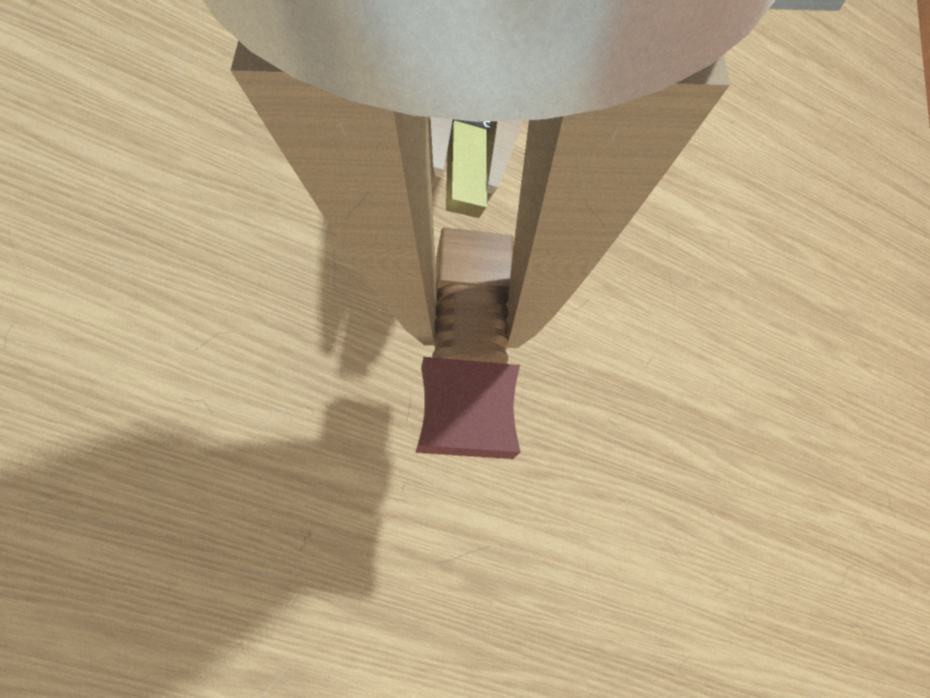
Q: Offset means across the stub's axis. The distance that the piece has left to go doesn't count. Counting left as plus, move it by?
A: 3 mm

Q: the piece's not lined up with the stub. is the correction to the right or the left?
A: to the left

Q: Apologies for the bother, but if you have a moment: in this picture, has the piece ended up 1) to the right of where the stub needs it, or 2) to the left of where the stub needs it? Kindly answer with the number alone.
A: 1

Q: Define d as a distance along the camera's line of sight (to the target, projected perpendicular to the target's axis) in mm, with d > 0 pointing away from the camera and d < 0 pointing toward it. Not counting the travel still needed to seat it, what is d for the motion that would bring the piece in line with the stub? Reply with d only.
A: -3

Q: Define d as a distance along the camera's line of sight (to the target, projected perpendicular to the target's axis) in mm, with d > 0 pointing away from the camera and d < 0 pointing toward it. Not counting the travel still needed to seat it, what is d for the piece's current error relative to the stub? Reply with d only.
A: 3

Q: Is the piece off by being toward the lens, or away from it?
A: Away from the lens, 3 mm.

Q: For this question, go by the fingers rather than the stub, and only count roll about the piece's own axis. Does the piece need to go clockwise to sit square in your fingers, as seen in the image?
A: No

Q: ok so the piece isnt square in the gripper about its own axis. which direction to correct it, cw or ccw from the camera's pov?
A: ccw

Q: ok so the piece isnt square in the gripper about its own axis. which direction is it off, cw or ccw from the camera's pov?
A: cw

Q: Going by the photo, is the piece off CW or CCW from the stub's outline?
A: It's off 12° CCW.
